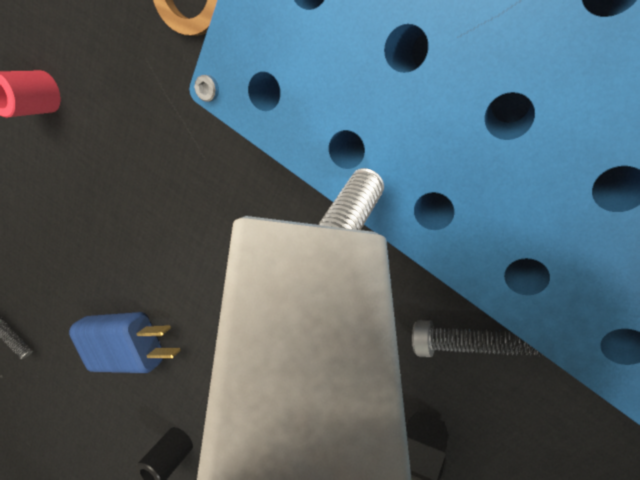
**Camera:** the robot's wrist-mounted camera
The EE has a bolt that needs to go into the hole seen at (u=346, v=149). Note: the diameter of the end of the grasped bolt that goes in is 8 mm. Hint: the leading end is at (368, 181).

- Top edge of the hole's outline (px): (346, 130)
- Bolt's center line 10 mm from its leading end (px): (350, 210)
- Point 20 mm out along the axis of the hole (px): (312, 167)
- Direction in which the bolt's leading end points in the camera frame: [0.45, -0.69, 0.57]
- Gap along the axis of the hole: 7.2 mm
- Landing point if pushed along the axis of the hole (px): (377, 174)
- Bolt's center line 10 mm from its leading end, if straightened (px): (353, 193)
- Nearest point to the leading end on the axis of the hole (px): (335, 155)
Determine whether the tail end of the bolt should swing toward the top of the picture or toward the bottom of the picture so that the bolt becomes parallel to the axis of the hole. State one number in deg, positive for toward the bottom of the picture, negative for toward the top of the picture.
-23.9
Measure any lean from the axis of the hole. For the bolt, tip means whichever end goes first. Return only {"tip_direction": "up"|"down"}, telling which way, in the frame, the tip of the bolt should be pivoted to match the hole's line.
{"tip_direction": "down"}
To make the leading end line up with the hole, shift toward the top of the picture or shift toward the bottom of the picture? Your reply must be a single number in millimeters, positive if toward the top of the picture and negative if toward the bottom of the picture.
5.3
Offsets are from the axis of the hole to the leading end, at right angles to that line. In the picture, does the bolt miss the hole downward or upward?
It misses downward in the picture.
